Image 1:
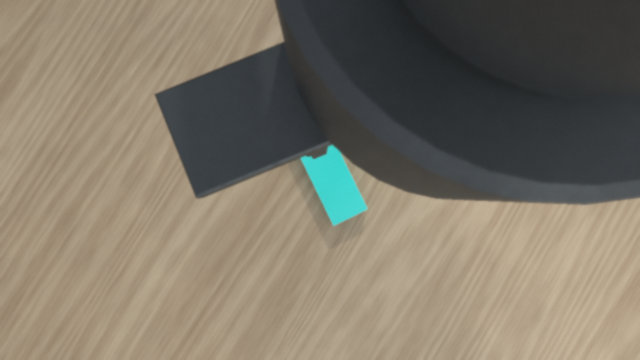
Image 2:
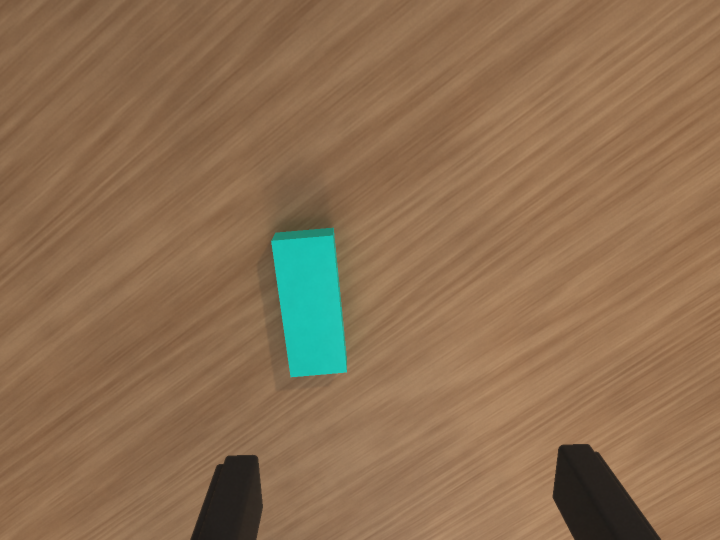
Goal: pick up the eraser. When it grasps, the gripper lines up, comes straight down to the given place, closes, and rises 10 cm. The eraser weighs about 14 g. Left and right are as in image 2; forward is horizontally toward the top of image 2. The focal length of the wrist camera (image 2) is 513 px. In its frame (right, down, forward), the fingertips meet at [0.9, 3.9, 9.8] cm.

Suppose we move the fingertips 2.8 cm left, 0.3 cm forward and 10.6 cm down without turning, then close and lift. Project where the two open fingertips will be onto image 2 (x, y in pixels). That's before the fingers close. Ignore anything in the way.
[231, 281] and [377, 277]

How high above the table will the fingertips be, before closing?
1.5 cm

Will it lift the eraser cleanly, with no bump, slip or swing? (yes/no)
no

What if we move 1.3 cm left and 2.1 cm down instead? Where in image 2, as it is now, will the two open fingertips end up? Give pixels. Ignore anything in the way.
[219, 418] and [465, 410]
